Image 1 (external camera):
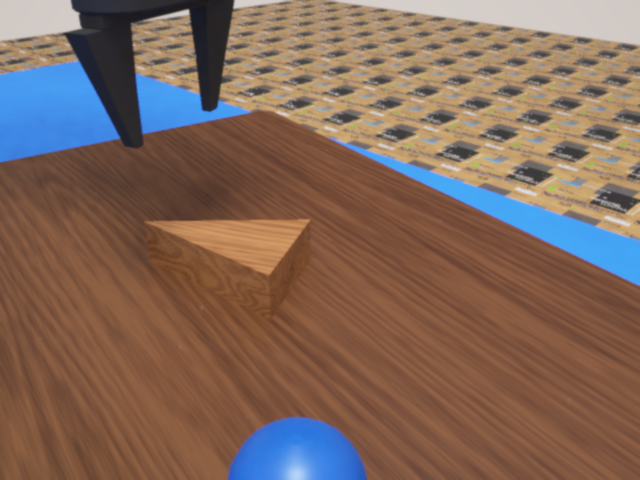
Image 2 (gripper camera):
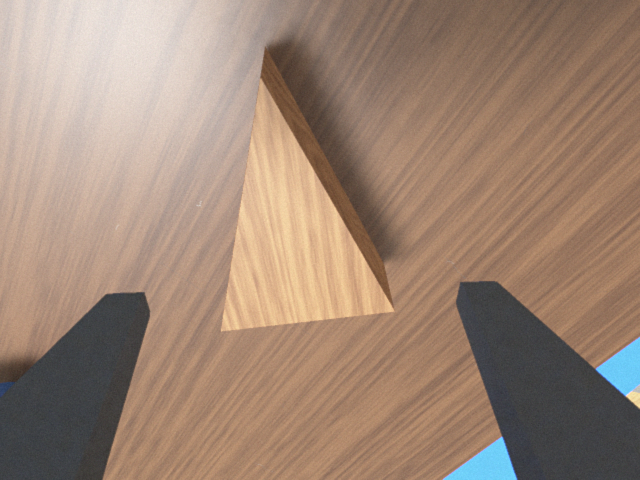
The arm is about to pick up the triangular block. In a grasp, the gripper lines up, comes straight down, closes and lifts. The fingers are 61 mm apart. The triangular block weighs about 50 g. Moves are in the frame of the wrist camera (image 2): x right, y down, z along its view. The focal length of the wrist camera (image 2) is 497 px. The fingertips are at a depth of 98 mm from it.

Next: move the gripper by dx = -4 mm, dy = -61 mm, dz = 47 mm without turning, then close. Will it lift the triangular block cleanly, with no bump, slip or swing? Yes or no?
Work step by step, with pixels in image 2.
Open fingertips: (191, 69) and (400, 65)
Their height above the table: 11 mm
Way in: clear.
The fingers overlap it by 17 mm from their tips.
Width at the pads: 3 mm
Once gripped, the pads press on it about 20° from head-on.
Weight: about 50 g
Center of mass: (294, 234), 58 mm horizontally from the middle of where it's gripped
The pads can hold that.
Answer: Yes

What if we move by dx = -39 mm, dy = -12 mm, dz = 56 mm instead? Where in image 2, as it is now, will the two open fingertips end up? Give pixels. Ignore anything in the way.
(83, 239) and (282, 234)

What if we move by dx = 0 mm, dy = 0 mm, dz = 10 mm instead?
(162, 296) and (445, 287)

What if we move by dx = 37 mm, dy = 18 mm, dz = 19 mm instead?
(333, 367) and (590, 357)

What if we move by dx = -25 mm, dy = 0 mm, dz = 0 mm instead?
(19, 301) and (333, 291)

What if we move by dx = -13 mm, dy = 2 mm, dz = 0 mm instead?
(78, 309) and (390, 299)

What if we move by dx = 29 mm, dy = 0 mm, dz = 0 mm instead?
(297, 301) and (604, 291)

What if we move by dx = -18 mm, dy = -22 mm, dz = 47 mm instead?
(141, 204) and (351, 199)
